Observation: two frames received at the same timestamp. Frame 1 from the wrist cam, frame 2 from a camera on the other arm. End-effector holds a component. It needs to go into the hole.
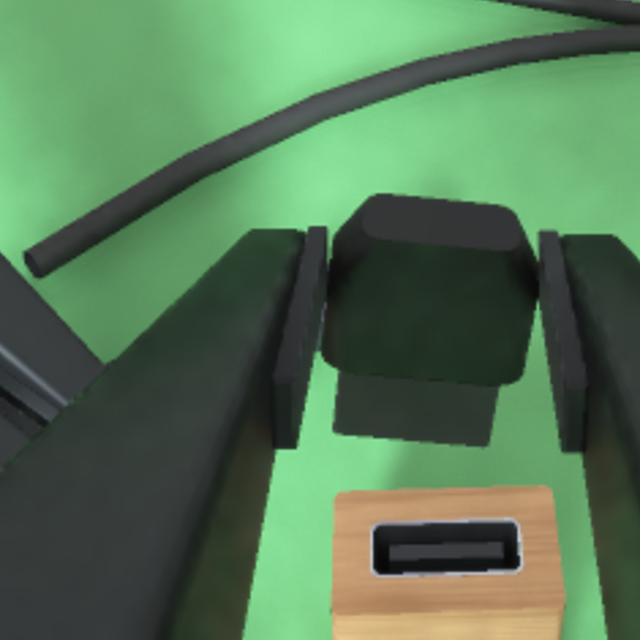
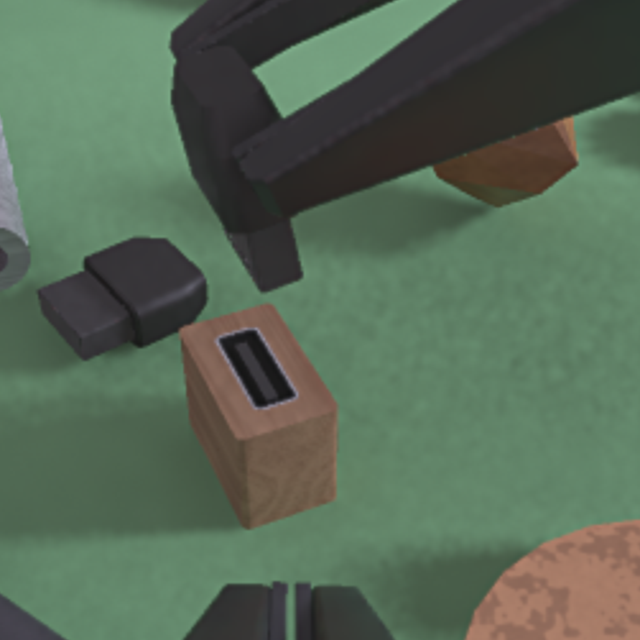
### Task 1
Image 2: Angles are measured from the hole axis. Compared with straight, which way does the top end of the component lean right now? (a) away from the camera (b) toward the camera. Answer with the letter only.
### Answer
a

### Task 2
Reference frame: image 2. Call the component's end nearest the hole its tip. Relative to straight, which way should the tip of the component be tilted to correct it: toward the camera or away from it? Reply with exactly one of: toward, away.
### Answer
away

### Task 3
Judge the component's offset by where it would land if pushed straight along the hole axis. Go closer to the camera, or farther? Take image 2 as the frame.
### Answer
Farther.

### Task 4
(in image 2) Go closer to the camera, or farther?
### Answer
Farther.

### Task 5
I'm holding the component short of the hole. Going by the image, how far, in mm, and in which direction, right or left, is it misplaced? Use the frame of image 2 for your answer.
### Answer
2 mm, right

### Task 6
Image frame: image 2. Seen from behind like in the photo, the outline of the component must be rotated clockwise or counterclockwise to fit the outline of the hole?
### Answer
counterclockwise

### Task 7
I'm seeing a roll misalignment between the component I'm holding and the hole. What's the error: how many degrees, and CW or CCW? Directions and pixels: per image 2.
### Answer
3° CW

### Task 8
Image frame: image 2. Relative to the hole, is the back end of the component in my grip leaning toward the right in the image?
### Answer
No
